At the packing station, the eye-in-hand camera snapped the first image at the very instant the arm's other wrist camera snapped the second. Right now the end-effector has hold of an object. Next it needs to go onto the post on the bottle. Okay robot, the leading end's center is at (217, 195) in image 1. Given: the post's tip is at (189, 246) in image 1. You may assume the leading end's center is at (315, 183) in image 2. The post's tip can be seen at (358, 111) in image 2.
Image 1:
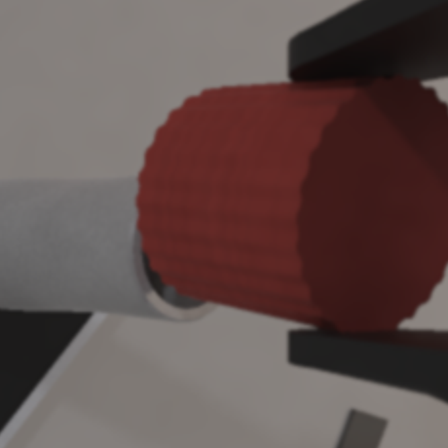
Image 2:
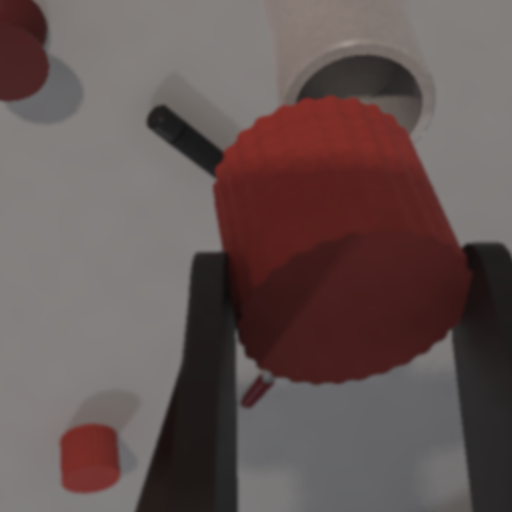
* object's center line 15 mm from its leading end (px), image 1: (317, 203)
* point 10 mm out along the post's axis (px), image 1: (245, 247)
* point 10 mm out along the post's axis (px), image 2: (368, 157)
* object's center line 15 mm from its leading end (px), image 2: (340, 262)
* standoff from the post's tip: 9.2 mm
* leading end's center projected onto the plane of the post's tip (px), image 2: (309, 140)
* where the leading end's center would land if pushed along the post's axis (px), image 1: (166, 198)
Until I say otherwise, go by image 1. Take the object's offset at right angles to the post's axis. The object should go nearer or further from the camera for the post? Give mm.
Further, 4.4 mm.
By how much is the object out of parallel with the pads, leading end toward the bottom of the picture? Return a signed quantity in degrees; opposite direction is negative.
-9
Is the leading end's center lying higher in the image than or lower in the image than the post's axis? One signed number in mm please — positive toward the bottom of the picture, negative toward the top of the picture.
-7.1
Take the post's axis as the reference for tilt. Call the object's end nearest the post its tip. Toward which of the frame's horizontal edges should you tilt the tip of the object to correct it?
Toward the bottom edge
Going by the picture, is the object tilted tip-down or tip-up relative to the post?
tip-up
